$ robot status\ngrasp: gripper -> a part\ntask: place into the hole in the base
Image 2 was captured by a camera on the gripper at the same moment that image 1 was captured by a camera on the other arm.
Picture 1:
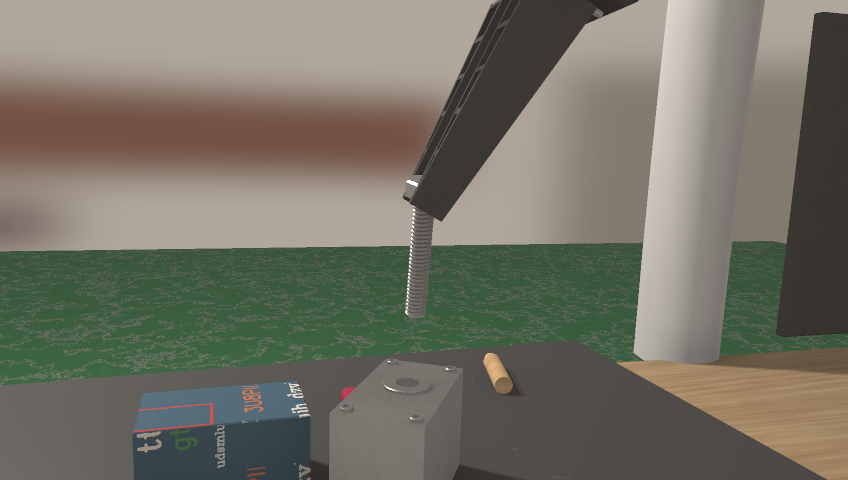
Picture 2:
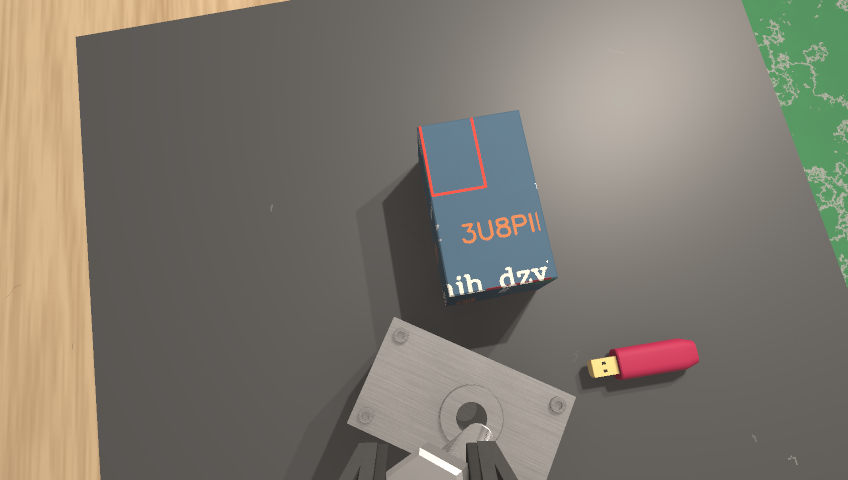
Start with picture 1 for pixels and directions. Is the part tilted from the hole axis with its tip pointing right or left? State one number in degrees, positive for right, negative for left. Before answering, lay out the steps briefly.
Tip at (415, 313)
50 mm back along its center line: (423, 215)
If it were straight, that would be at (418, 209)
The difference has a component of 5.2 px right
At about 2.19 px/mm, that's 5.2 / 2.19 = 2.4 mm
Its tail end leans asin(2.4 / 50) = 3° that way, so its tip points left
Final answer: -3
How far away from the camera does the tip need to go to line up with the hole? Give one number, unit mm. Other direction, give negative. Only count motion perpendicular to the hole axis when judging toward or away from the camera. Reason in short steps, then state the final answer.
Tip at (415, 313), hole at (407, 382)
Gap along the axis ≈ 35.0 mm
Pushed straight in, it lands at (413, 383)
Its miss has a component of 0.5 px toward the camera
Scale that way ≈ 0.76 px/mm
Offset = 0.5 / 0.76 = 0.7 mm
Final answer: 0.7
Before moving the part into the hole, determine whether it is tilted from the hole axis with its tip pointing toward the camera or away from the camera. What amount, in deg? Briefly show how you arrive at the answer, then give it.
If it were straight, the part would be seen about 75° from end-on
It's seen about 61° from end-on
Its tail end leans 75 - 61 = 14° toward the camera, so its tip points away from the camera
Final answer: Away, 14°
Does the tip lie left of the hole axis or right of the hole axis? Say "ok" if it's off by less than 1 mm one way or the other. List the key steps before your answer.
Tip at (415, 313), hole at (407, 382)
Gap along the axis ≈ 35.0 mm
Pushed straight in, it lands at (413, 383)
Its miss has a component of 5.4 px right
Scale that way ≈ 2.05 px/mm
Offset = 5.4 / 2.05 = 2.6 mm
Final answer: Right
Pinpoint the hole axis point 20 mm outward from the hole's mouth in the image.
(408, 342)
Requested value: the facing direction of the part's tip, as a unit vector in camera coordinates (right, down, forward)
[-0.08, 0.92, 0.40]
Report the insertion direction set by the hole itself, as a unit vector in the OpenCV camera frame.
[-0.03, 0.99, 0.16]
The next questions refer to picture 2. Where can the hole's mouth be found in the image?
(471, 418)
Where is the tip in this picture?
(478, 439)
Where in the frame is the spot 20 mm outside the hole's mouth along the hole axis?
(476, 424)
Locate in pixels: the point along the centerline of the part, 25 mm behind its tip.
(463, 455)
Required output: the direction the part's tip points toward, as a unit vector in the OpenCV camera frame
[0.25, 0.19, 0.95]
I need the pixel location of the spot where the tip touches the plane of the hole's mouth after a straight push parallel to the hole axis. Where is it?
(469, 425)
